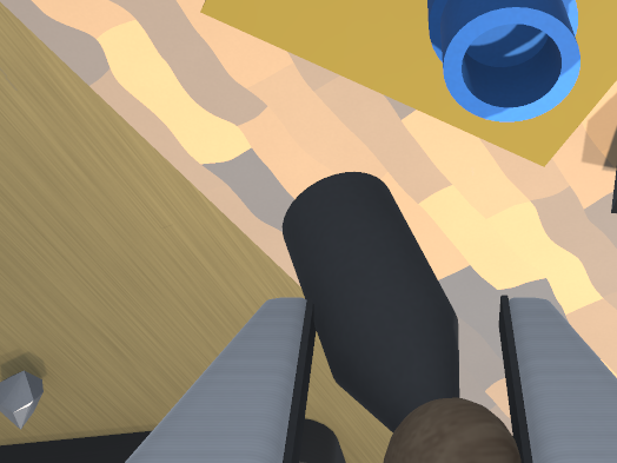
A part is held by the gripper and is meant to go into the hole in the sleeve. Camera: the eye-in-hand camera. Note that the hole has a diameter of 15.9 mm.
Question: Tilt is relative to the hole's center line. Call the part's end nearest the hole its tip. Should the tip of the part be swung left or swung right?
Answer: It should be swung right.
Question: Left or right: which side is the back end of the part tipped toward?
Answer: Right
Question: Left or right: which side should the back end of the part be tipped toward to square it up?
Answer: Left
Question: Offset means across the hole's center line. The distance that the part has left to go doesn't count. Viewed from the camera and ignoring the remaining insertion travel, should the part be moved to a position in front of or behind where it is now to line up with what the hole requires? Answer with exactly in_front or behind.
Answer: in_front
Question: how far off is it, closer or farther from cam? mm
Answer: farther, 0.9 mm
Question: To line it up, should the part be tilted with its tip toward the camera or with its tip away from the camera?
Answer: Tilt it 3° with its tip away from the camera.
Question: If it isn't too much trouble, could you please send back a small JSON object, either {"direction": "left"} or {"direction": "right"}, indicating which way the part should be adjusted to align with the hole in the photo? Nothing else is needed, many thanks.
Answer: {"direction": "right"}
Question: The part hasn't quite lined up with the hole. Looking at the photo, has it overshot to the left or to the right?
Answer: It has overshot to the left.
